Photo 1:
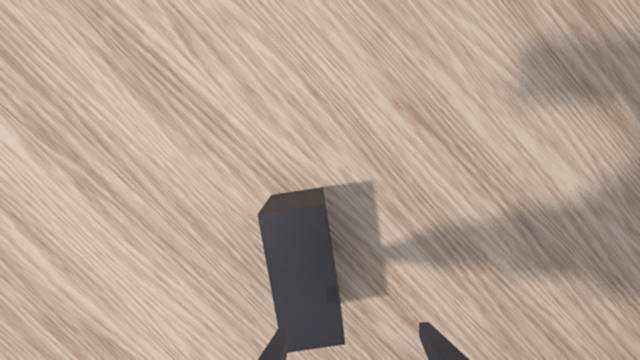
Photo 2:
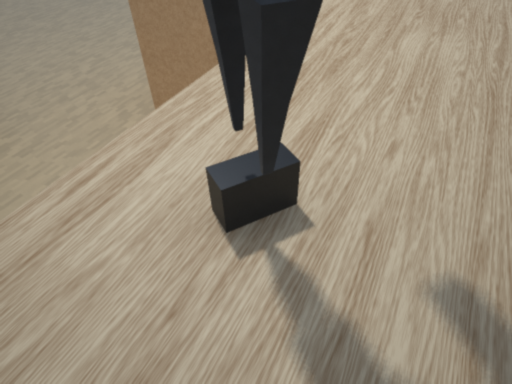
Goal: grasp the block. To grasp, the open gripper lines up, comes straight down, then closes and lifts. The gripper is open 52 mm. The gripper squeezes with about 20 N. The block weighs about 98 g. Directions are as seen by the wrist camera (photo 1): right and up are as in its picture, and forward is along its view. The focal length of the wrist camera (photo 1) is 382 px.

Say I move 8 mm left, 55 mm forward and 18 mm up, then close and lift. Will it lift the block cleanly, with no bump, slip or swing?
No

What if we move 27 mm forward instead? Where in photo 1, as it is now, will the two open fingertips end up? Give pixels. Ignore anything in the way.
[293, 310] and [403, 306]

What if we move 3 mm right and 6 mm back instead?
[293, 340] and [429, 334]

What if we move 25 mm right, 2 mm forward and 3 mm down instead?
[351, 340] and [480, 335]

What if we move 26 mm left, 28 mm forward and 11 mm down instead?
[237, 332] and [347, 328]

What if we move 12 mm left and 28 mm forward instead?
[267, 310] and [378, 305]

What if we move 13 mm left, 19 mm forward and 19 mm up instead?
[261, 274] and [378, 270]

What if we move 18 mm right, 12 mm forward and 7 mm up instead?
[331, 305] and [452, 301]
